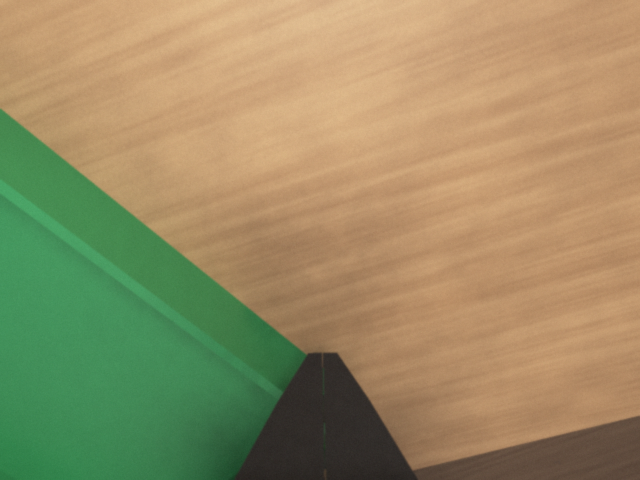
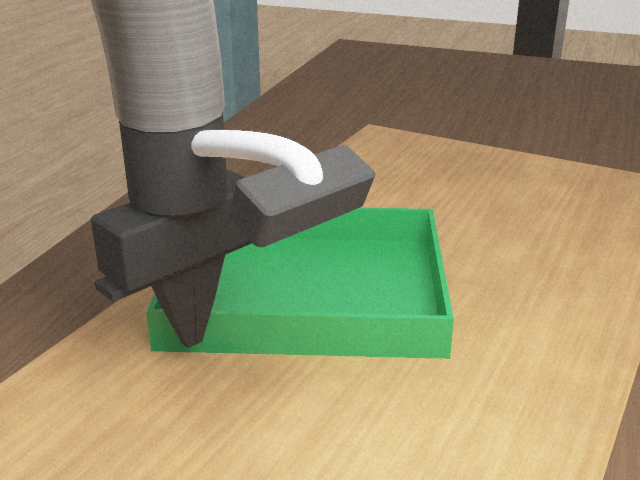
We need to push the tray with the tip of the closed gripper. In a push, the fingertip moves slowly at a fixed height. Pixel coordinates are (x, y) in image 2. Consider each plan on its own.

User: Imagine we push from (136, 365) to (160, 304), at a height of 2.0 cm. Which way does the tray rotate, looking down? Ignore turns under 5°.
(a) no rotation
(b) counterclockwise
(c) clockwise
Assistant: c

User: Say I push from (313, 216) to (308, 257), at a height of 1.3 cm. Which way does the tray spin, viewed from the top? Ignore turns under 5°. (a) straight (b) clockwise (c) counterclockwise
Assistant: a

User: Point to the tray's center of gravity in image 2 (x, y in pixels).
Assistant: (306, 280)
